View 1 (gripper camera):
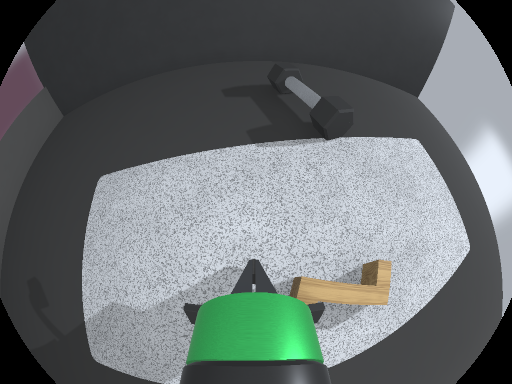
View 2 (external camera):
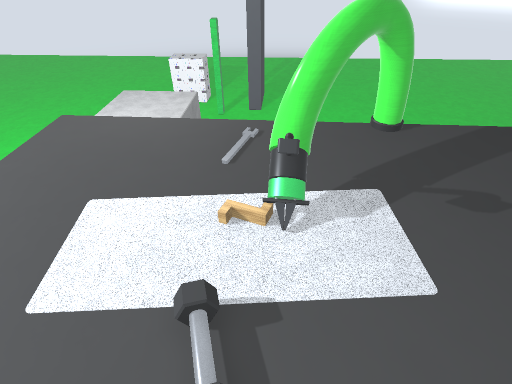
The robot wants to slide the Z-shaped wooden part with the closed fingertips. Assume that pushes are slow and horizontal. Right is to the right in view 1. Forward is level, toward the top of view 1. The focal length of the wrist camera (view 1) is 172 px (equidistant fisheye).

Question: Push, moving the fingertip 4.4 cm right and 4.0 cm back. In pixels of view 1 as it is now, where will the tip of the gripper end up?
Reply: [306, 307]

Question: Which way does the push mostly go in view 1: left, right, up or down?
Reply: right

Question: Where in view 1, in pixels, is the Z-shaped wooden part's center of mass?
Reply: [342, 293]

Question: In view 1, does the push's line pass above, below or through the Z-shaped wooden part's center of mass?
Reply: Below it

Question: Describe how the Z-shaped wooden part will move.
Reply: It slides, and turns counterclockwise by about 35° (seen from above).

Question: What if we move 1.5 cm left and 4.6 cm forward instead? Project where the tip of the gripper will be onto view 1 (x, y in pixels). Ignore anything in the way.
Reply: [238, 214]

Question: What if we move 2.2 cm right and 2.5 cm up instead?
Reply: [285, 260]
